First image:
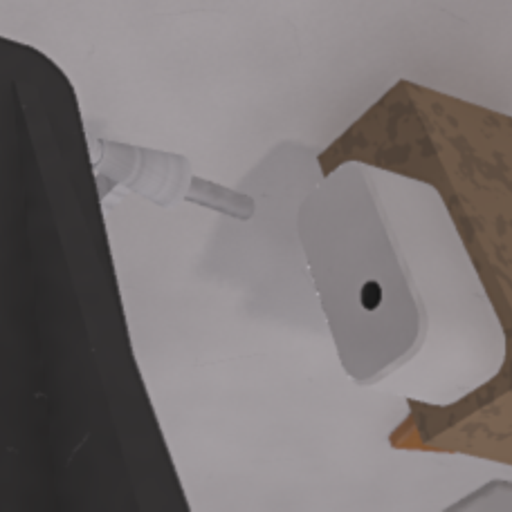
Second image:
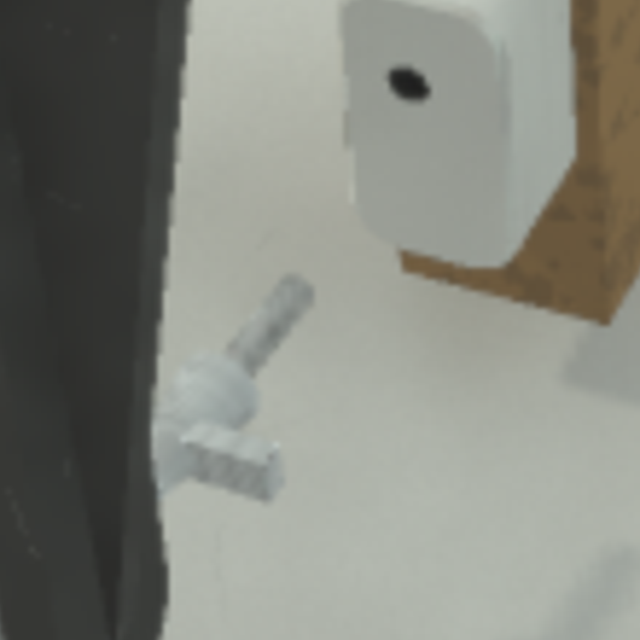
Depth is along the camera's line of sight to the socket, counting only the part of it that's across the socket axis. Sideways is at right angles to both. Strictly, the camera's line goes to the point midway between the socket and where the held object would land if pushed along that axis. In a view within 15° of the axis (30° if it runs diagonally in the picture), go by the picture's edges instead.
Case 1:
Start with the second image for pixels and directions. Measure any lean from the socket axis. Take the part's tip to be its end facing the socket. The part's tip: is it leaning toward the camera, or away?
toward
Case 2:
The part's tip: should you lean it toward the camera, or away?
away
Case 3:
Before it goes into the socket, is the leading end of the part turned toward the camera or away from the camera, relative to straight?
toward
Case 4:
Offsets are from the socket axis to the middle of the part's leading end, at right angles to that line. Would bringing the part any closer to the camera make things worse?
No
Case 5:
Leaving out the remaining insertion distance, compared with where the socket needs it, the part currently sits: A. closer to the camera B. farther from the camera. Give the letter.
B
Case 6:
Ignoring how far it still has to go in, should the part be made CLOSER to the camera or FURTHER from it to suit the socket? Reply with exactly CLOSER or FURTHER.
CLOSER
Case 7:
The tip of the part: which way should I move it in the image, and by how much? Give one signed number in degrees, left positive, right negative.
4°
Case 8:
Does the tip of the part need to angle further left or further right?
Further left
